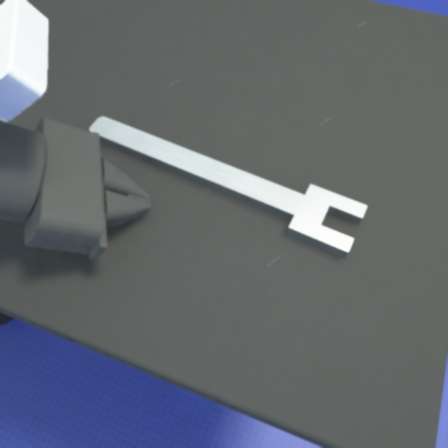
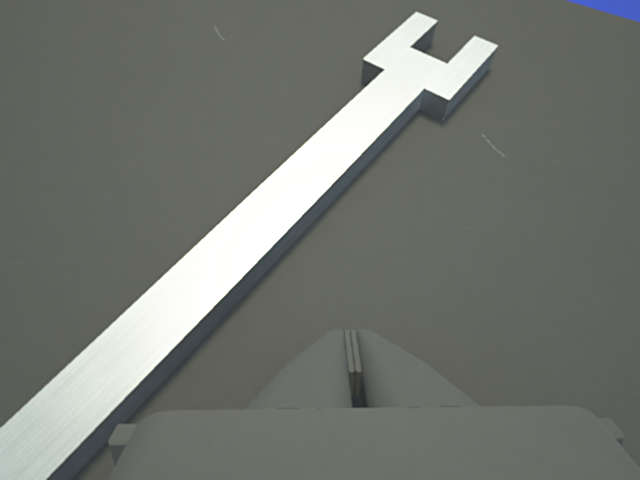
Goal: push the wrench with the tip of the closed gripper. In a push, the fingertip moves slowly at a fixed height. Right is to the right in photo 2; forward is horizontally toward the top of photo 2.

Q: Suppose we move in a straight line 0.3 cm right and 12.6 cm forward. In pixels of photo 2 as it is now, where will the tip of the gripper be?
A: (347, 94)

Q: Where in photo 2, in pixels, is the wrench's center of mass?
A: (315, 176)

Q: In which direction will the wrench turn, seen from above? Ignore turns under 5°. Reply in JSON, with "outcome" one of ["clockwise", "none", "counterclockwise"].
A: {"outcome": "counterclockwise"}

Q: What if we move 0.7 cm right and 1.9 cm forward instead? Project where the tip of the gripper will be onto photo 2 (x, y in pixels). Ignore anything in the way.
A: (365, 289)

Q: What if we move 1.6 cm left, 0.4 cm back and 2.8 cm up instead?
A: (297, 326)

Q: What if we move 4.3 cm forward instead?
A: (345, 234)
